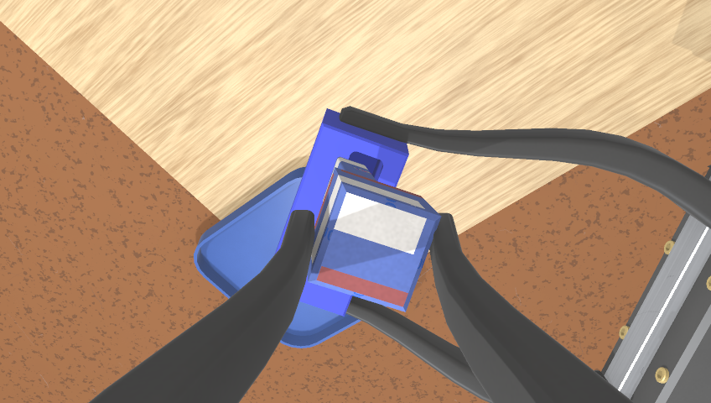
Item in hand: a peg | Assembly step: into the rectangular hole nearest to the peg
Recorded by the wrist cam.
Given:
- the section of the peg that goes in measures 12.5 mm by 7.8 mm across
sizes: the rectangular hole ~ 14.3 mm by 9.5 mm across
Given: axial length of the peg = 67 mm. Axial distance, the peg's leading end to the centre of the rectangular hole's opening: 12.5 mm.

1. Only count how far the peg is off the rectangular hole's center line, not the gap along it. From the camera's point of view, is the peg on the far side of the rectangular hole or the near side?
The near side
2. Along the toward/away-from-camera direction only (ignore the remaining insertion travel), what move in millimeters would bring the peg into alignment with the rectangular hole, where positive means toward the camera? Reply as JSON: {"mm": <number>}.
{"mm": -2.2}
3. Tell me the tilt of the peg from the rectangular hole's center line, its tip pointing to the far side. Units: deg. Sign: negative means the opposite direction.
7.4
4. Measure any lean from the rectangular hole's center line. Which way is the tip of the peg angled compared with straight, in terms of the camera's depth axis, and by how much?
Away from the camera, 7.4°
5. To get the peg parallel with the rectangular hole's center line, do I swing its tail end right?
no
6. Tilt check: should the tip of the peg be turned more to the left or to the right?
right
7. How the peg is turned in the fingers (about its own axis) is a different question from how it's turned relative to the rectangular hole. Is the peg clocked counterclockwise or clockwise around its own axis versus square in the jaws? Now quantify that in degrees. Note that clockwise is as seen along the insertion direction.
clockwise, 18.4°
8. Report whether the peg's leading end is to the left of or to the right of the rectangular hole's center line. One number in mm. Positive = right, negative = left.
-3.9
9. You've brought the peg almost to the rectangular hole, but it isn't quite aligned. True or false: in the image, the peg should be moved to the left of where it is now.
False
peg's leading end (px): (344, 183)
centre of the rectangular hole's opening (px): (359, 179)
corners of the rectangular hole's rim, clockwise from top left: (351, 149), (385, 161), (366, 208), (334, 197)
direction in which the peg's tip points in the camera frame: [-0.09, -0.19, 0.98]
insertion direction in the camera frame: [0.02, -0.30, 0.95]
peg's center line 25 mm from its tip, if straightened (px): (340, 215)
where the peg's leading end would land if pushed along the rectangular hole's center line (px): (345, 170)
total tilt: 9.4°
